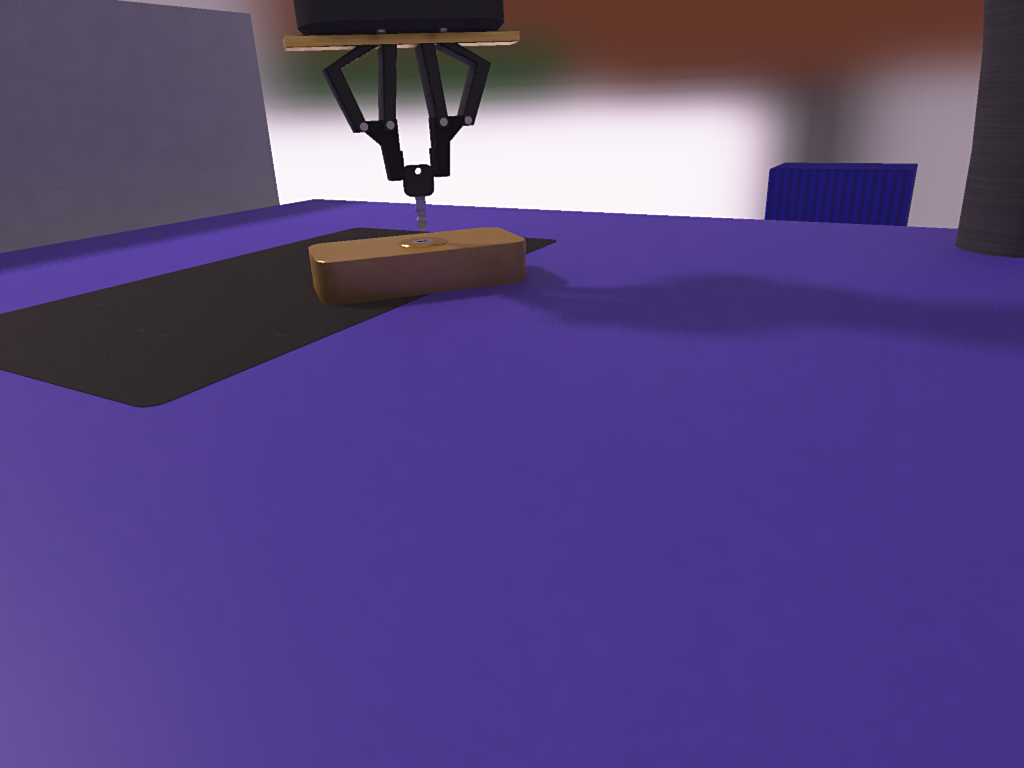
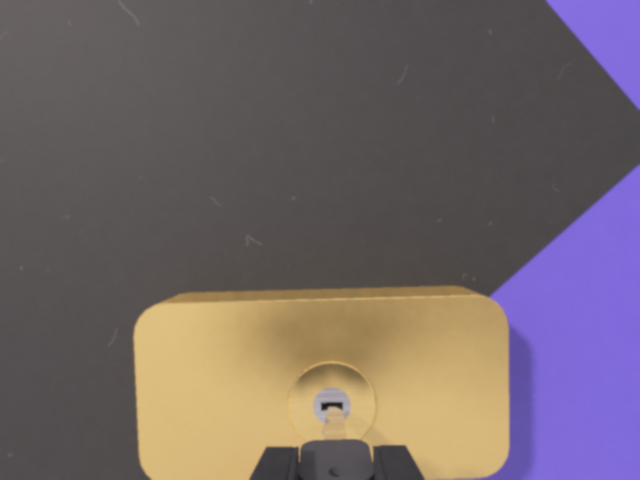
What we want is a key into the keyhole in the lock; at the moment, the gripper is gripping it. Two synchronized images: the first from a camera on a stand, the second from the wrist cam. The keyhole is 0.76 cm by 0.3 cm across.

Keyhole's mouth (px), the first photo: (422, 241)
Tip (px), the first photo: (421, 230)
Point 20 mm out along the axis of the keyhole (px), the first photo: (419, 208)
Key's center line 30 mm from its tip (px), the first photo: (418, 181)
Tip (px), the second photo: (332, 410)
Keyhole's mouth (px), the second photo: (331, 406)
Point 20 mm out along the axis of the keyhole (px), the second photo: (332, 433)
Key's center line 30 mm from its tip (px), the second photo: (335, 464)
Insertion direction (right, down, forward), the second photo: [0.00, -0.04, 1.00]
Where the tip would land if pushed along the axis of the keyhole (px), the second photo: (331, 402)
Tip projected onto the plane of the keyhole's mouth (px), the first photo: (422, 240)
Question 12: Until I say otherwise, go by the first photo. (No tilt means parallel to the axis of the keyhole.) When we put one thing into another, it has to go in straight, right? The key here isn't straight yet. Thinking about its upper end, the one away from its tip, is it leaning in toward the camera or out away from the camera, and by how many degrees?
In toward the camera, 2 degrees.
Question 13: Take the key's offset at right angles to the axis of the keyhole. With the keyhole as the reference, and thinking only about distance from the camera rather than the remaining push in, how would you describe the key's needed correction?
Closer to the camera
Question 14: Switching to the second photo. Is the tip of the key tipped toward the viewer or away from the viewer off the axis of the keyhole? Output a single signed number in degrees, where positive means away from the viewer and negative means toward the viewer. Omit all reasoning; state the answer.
-3
